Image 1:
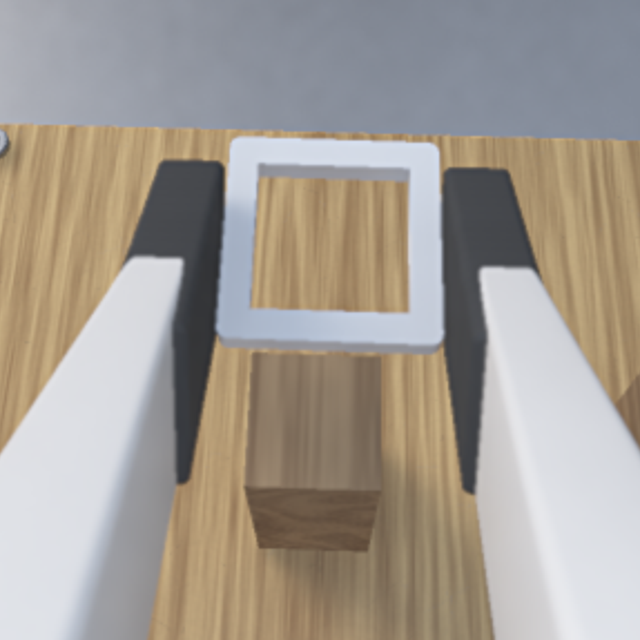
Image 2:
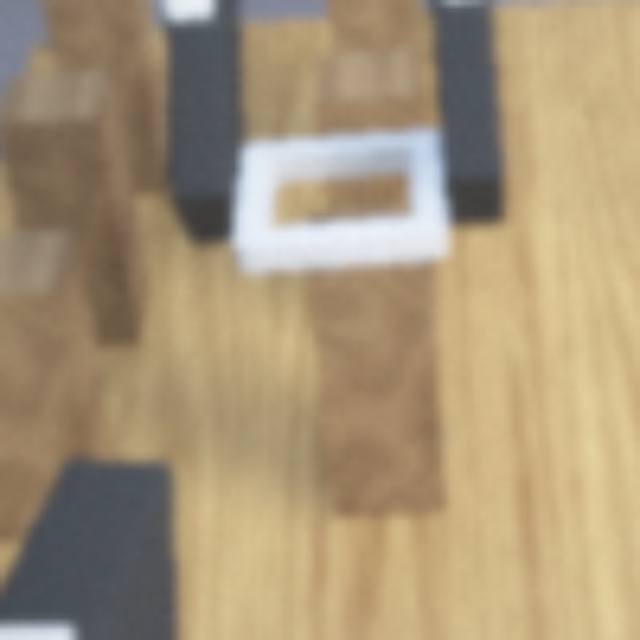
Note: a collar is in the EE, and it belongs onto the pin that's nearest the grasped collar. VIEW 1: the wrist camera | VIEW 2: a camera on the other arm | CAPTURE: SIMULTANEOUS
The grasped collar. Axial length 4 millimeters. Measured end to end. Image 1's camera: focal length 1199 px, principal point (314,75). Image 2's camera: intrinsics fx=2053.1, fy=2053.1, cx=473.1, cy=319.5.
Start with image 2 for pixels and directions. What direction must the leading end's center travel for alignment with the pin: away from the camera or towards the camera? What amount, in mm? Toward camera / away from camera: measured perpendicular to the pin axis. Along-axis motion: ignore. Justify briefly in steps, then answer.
Image 2: leading end at (343,212), pin at (366,237)
Image 1: leading end at (331,248), pin at (314,419)
Let g be the gap along the axis, d the offset away from image 2's camera, and s the offset to the right in image 2
s ≈ -2.9 mm
In image 2 it looks 3.8 mm out along the axis: 0.86 g + 0.52 d = 3.8
In image 1 it looks 21.5 mm out along the axis: 0.25 g - 0.97 d - 0.02 s = 21.5
Solving: g = 15.4 mm, d = -18.1 mm
Answer: Away, 18.1 mm

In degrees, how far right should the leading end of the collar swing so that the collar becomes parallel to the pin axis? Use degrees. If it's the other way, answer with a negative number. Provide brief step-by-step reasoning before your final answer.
Leading end at (343,212)
10 mm back along its center line: (336,149)
If it were straight, that would be at (337,148)
The difference has a component of 0.8 px left
At about 7.39 px/mm, that's 0.8 / 7.39 = 0.1 mm
Its rear end leans asin(0.1 / 10) = 1° that way, so its leading end points right
Answer: -1

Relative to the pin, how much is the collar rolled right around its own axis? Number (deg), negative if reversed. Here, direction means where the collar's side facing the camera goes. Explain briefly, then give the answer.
Across its leading end, its midline runs from (243,220) to (443,204)
Matched to the pin, that would run from (243,220) to (443,204)
So it's rolled about 0°
Answer: 0

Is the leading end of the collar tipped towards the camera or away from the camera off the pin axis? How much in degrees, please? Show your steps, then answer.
If it were straight, the collar would be seen about 60° from end-on
It's seen about 60° from end-on
Its rear end leans 60 - 60 = 0°
Answer: 0°

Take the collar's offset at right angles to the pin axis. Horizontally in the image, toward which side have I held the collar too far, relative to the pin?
The left.
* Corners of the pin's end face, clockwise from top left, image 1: (251,352), (381,356), (380,491), (243,486)
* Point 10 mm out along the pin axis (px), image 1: (314,398)
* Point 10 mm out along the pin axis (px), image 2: (360,179)
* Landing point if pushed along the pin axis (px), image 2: (353,304)
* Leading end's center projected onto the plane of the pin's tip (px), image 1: (330,290)
